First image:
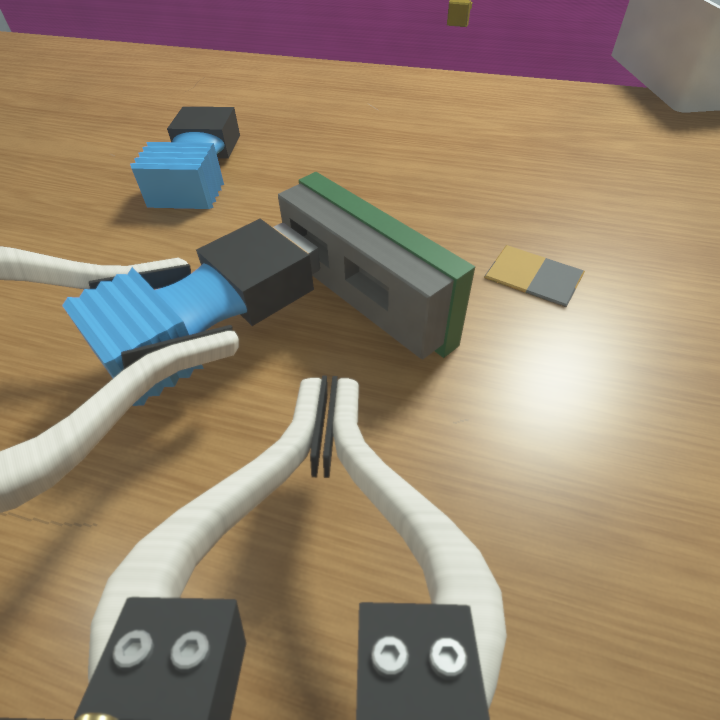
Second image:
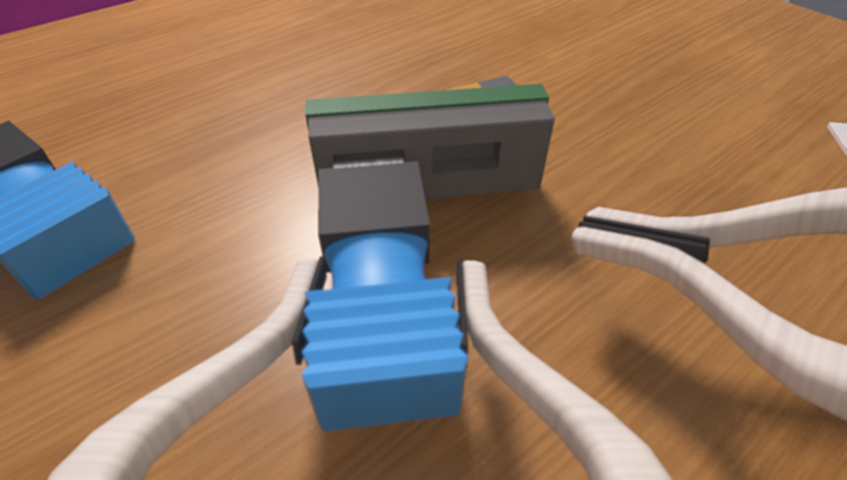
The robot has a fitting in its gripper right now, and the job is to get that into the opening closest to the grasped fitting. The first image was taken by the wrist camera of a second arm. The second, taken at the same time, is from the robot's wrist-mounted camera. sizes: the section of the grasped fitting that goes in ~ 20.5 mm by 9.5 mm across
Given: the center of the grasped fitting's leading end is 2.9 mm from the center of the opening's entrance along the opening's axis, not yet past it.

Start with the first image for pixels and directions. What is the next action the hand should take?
It's lined up and straight, so push it straight in.

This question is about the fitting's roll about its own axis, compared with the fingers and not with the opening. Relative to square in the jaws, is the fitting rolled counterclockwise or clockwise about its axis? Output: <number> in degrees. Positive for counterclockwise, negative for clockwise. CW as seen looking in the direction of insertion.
0
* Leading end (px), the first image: (302, 245)
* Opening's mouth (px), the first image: (309, 242)
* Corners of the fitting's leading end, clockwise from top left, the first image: (284, 223), (318, 247), (320, 268), (287, 243)
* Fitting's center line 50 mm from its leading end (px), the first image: (176, 313)
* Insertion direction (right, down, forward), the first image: [0.74, -0.52, 0.42]
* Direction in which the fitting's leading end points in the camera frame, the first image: [0.74, -0.52, 0.41]
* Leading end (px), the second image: (369, 171)
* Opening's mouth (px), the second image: (370, 165)
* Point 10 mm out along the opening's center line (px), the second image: (371, 186)
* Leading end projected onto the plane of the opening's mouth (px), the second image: (368, 165)
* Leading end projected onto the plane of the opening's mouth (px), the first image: (308, 242)

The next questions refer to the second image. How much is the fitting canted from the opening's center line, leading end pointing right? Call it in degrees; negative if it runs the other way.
0
